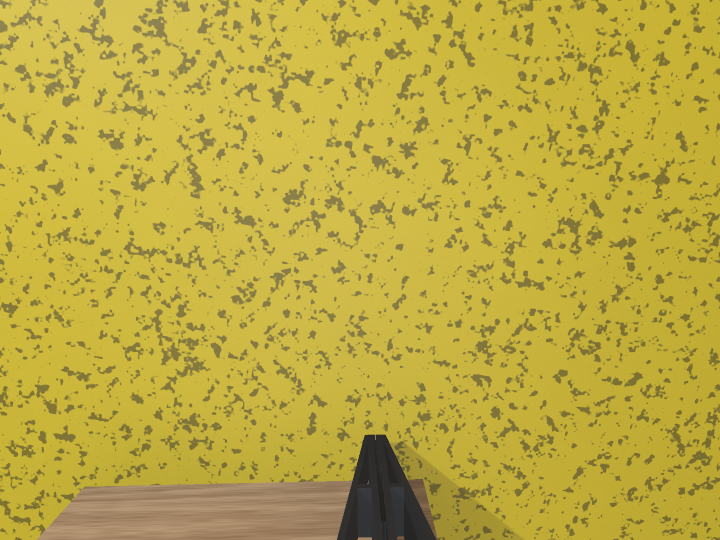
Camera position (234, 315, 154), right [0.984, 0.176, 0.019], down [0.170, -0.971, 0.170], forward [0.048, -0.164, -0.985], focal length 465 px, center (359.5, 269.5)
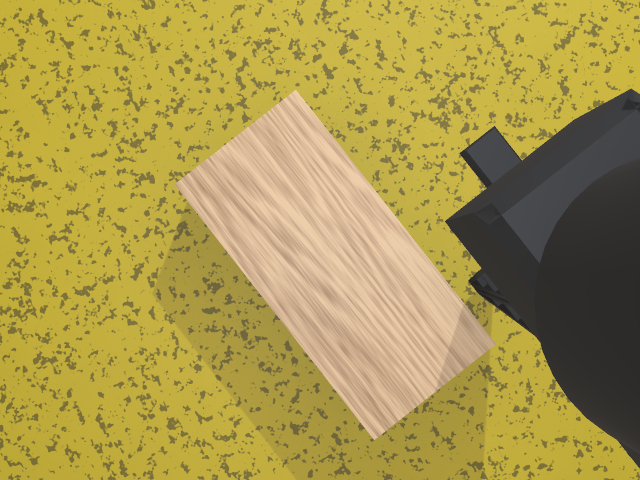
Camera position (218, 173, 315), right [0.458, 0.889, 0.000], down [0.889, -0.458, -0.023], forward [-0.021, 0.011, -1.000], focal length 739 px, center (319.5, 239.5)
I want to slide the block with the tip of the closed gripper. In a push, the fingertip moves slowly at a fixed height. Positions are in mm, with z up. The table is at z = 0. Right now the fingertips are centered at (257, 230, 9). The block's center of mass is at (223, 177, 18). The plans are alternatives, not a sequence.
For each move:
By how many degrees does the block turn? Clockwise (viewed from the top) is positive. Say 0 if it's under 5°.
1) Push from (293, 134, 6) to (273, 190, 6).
-26
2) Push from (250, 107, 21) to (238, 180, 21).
-22
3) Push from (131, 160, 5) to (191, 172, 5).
0
